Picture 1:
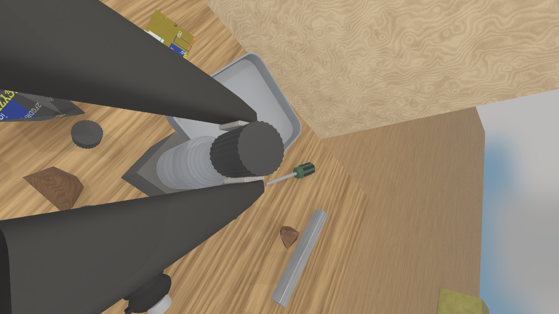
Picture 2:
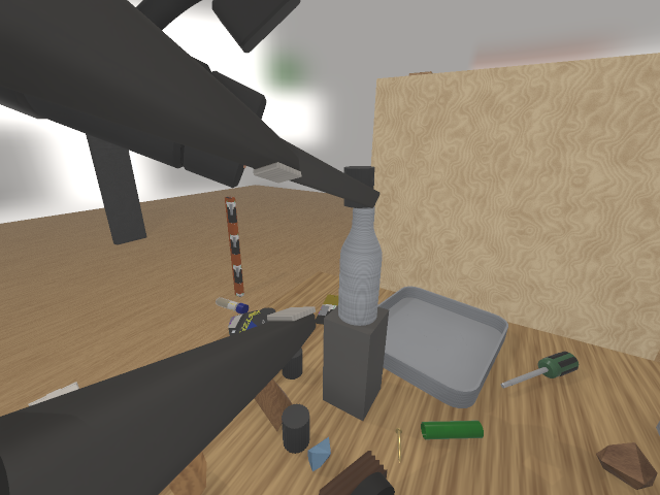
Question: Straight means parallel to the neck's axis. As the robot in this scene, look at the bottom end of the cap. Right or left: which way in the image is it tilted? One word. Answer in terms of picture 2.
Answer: right
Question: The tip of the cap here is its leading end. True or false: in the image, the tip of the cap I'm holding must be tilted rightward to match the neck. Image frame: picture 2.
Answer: False
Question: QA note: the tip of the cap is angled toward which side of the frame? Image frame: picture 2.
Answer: Right
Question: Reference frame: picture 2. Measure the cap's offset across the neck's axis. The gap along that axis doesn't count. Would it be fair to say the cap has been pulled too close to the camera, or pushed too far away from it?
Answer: pulled
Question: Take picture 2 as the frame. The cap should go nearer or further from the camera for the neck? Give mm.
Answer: Further, 1.5 mm.
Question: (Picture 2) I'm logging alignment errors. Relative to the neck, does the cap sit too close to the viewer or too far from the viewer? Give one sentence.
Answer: It sits too close to the viewer.
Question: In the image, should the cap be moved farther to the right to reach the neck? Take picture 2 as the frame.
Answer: Yes
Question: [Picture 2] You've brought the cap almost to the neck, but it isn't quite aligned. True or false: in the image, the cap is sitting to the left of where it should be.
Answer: True
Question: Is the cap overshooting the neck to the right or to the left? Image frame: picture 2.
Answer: left
